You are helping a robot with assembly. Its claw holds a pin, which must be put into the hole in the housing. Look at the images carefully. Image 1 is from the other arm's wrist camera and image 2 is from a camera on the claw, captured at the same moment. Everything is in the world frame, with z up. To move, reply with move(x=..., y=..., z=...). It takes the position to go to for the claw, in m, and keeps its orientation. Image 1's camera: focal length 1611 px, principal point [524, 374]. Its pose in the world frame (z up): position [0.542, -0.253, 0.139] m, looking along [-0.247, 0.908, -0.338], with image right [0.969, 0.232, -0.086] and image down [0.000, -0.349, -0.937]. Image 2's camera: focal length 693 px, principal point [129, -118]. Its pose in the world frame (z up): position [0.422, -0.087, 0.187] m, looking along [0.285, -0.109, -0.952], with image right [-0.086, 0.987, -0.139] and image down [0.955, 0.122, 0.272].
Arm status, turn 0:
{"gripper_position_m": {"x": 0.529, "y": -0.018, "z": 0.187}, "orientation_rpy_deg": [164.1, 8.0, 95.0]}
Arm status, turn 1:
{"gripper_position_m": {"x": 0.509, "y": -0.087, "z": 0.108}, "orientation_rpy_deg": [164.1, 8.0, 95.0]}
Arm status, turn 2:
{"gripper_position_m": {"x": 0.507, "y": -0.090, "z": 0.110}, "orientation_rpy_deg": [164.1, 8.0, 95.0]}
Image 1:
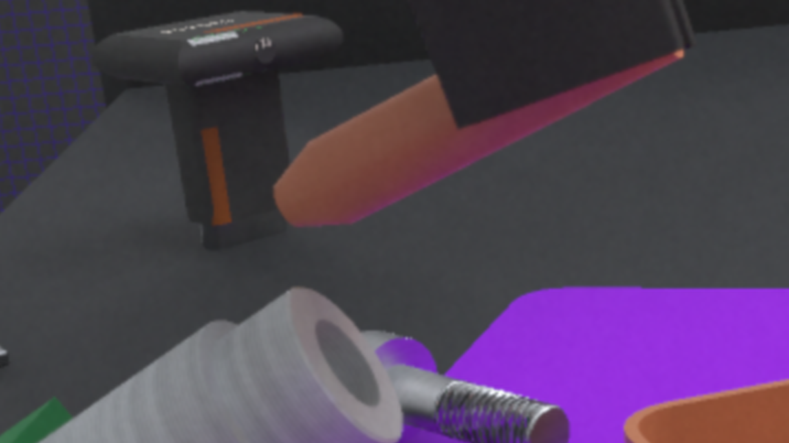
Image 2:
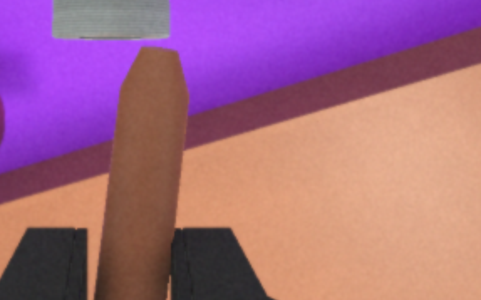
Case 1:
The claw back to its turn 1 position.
move(x=0.509, y=-0.087, z=0.108)
